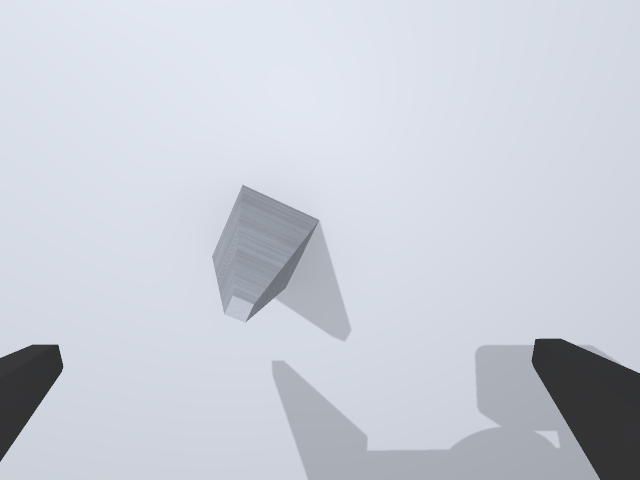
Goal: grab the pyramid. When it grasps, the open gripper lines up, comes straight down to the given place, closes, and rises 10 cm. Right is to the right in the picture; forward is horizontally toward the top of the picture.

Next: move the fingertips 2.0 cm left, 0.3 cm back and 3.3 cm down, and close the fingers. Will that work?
Yes

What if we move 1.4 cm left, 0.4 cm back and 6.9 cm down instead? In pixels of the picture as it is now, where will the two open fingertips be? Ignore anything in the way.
(127, 262) and (411, 258)

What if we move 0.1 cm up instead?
(57, 359) and (536, 353)

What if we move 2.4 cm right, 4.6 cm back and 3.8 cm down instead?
(215, 404) and (527, 400)

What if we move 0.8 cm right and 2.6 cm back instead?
(113, 444) and (549, 438)

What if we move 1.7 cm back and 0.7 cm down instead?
(88, 395) and (510, 390)

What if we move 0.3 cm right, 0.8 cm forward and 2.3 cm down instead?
(112, 284) and (508, 279)
